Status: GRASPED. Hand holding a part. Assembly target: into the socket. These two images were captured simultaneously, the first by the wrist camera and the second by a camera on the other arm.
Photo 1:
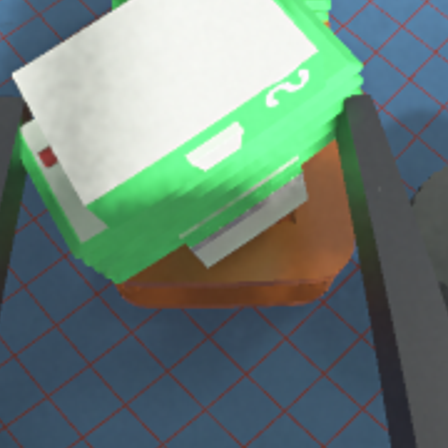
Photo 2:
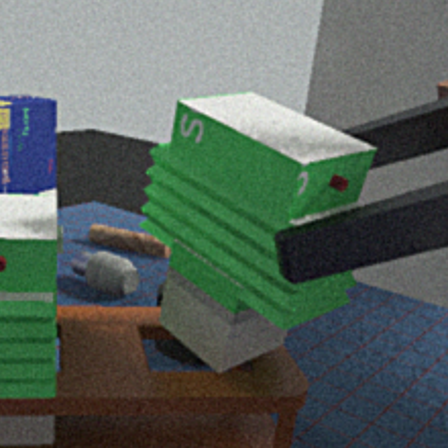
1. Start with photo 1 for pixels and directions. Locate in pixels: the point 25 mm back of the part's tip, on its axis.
[206, 153]

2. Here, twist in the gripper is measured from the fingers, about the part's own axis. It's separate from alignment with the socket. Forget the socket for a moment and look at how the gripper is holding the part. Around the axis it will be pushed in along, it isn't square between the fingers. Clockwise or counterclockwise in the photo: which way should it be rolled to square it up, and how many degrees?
clockwise, 32 degrees

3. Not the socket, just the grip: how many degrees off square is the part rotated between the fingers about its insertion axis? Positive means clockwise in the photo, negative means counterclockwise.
-32°

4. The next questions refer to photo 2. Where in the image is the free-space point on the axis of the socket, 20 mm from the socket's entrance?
[200, 284]

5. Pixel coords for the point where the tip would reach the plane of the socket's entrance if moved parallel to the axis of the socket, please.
[218, 346]

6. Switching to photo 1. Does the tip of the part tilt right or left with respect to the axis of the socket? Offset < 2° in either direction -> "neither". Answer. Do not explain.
Right

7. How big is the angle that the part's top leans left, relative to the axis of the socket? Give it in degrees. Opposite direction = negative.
11

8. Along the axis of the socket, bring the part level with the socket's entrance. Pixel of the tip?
[225, 196]

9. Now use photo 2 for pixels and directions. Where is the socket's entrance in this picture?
[192, 346]

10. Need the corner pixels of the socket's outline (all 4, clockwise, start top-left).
[138, 324], [228, 325], [254, 370], [151, 370]

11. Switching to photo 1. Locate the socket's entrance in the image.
[226, 165]

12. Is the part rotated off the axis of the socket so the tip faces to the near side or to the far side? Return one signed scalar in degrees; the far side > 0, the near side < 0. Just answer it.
4

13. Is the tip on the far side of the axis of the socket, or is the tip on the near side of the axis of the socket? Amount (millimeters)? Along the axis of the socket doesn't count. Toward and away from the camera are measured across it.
7.9 mm to the near side

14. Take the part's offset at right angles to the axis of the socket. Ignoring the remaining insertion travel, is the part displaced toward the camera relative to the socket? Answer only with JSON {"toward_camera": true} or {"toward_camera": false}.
{"toward_camera": true}

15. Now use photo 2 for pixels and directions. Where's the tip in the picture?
[220, 335]

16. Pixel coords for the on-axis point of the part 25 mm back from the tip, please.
[238, 263]

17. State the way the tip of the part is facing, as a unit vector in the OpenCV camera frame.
[-0.13, 0.80, 0.58]

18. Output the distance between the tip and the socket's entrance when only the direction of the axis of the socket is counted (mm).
3.9

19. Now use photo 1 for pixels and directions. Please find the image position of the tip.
[226, 190]

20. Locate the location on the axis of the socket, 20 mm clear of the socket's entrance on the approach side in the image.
[230, 130]

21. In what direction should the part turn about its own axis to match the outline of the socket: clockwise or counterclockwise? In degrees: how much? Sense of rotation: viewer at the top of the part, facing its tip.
32° clockwise

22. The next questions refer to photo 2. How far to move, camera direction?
1.7 mm toward the camera.

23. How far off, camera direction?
1.7 mm too far from the camera.
